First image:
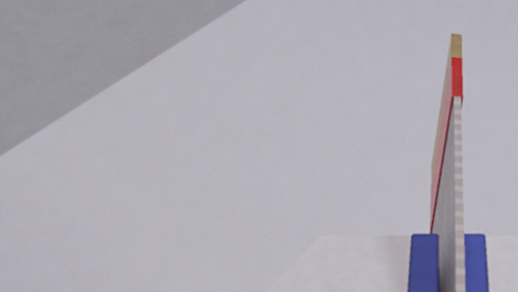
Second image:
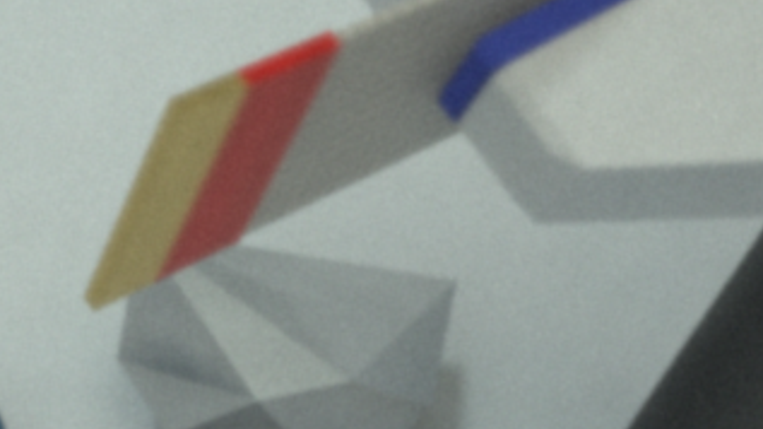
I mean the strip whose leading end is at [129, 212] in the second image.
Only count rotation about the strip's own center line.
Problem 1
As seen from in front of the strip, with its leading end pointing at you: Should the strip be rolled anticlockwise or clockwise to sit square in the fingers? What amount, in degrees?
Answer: 7 degrees clockwise

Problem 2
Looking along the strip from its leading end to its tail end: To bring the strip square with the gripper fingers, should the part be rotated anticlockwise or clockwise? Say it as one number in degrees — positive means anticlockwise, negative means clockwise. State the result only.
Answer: -7

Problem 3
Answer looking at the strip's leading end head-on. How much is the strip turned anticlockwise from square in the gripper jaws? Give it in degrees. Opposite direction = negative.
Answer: 7

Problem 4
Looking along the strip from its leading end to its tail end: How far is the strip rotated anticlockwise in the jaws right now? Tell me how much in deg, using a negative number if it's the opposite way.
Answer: 7
